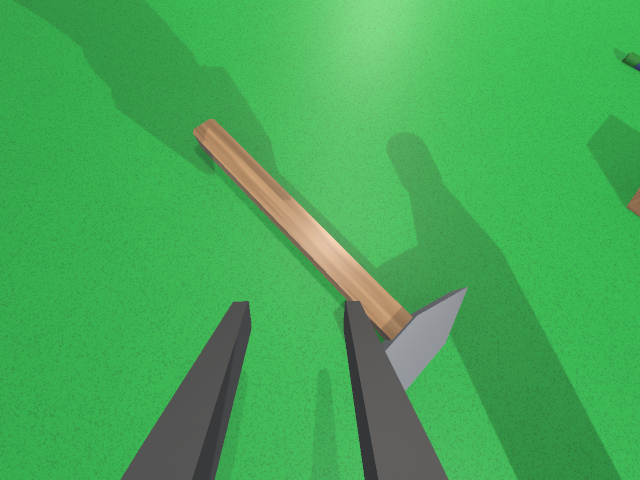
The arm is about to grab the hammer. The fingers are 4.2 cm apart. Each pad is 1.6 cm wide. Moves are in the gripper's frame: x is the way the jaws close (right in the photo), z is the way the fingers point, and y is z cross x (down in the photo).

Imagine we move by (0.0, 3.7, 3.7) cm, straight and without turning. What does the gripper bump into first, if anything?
Nothing

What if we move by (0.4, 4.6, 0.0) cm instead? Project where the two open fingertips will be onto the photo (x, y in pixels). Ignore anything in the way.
(265, 381) and (346, 379)

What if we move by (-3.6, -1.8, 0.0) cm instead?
(157, 280) and (260, 280)

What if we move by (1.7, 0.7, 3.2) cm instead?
(293, 284) and (367, 283)

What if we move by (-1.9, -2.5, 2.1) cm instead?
(213, 241) and (302, 241)

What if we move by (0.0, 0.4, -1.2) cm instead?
(245, 342) and (346, 341)

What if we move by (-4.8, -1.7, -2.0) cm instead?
(94, 315) and (217, 314)

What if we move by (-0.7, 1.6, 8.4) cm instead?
(264, 251) and (321, 251)
